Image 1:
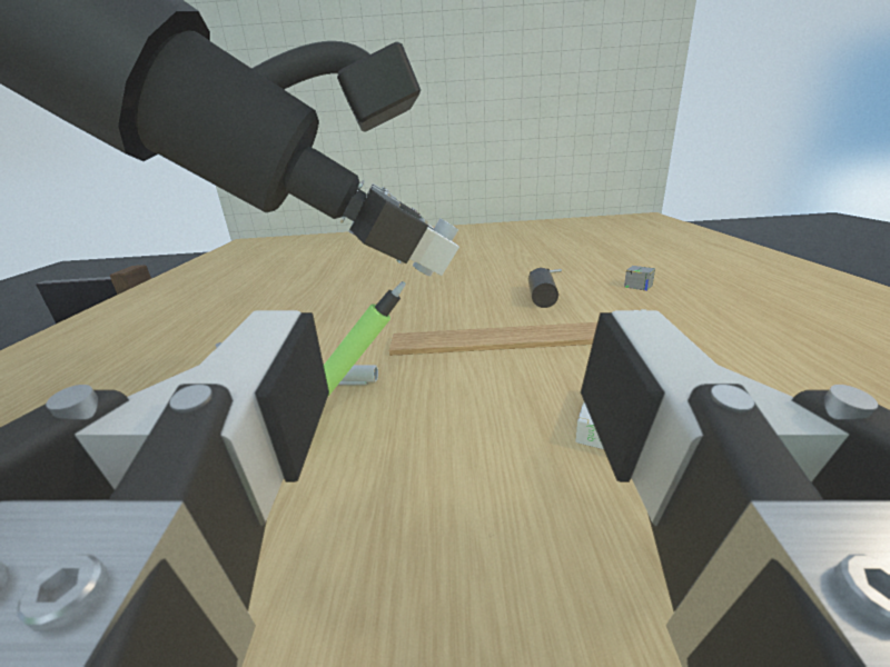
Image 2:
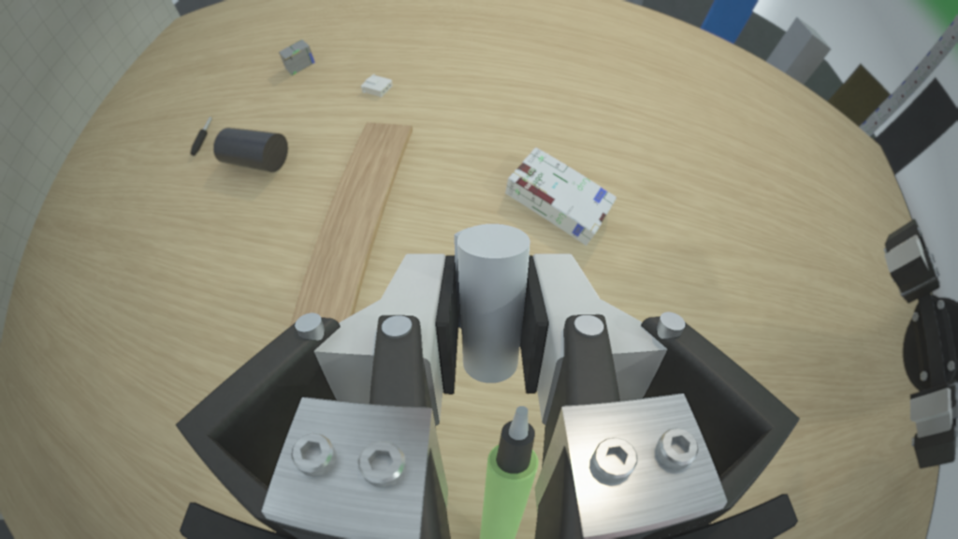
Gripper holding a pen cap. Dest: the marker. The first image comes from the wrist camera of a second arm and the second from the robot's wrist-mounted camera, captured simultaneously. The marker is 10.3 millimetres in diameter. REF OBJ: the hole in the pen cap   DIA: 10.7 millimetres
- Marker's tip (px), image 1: (404, 282)
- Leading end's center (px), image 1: (421, 270)
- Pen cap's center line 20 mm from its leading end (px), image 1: (438, 243)
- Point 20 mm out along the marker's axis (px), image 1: (424, 256)
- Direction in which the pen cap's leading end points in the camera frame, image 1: [-0.52, 0.82, 0.24]
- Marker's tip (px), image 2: (522, 410)
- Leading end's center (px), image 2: (490, 362)
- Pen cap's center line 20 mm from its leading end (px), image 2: (492, 297)
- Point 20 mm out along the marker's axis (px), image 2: (532, 349)
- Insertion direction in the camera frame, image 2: [-0.03, 0.90, 0.44]
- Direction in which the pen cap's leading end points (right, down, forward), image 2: [0.00, 0.83, 0.55]
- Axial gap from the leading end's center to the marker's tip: 10.9 mm
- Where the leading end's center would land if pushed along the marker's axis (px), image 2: (488, 393)
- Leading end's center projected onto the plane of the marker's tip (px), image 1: (410, 284)
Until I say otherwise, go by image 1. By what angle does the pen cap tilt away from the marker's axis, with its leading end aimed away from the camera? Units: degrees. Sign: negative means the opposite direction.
0
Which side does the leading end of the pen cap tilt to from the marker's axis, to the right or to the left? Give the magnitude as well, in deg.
Right, 8 deg
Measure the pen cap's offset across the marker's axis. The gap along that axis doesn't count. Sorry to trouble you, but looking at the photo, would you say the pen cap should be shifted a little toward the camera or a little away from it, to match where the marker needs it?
toward
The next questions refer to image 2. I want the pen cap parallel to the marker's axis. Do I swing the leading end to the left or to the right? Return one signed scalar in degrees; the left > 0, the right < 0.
1
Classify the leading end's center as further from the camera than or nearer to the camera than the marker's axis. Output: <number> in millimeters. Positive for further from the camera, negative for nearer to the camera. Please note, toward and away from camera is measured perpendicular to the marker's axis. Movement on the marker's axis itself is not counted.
4.7
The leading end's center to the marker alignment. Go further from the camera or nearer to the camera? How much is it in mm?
Nearer, 4.7 mm
